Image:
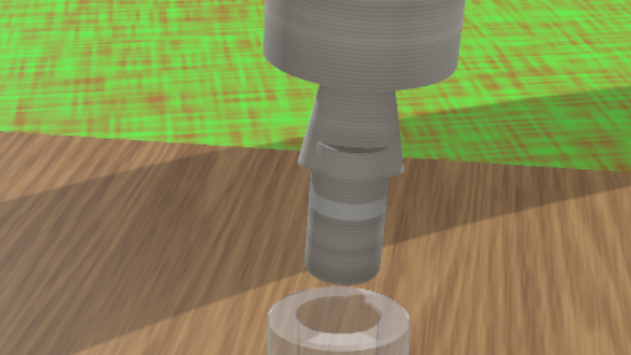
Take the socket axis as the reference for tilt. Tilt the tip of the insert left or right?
Right

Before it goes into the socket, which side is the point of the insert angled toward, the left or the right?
It's angled toward the left.

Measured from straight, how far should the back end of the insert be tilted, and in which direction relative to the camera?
6°, away from the camera

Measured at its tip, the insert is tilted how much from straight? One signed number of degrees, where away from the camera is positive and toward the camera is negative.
+6°

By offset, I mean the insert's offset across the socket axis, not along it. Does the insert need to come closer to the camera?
Yes.

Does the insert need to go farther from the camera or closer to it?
Closer to the camera, by 4.2 mm.

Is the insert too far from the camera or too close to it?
Too far from the camera, by 4.2 mm.
